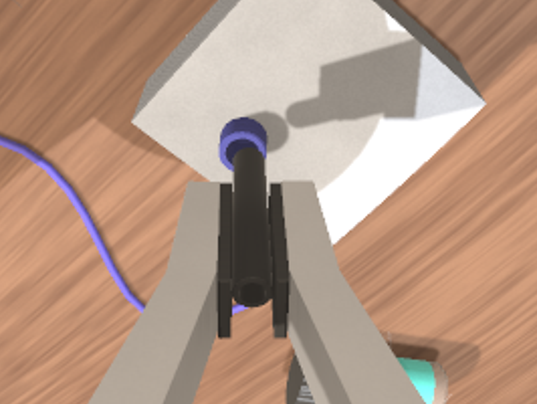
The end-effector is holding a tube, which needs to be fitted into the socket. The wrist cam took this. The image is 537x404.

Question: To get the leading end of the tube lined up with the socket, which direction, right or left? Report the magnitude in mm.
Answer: 2 mm left
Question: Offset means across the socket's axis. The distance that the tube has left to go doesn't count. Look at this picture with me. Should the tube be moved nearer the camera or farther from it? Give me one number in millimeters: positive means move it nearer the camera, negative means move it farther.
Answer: -3 mm
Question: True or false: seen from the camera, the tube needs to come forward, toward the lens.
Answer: False
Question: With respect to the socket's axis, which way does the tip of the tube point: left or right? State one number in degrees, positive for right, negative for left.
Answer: -2
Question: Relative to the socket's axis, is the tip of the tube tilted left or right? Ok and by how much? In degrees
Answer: 2° left
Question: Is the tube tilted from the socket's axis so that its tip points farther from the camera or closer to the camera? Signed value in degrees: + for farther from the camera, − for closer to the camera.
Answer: -1
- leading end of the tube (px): [249, 161]
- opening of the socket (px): [242, 153]
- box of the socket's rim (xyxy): [225, 138, 259, 168]
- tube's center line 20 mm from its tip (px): [250, 208]
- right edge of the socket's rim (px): [259, 154]
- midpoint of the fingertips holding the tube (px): [250, 210]
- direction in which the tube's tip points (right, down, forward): [0.00, -0.35, 0.94]
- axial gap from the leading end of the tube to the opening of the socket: 9 mm
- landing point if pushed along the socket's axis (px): [249, 143]
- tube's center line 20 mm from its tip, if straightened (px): [246, 207]
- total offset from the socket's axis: 4 mm
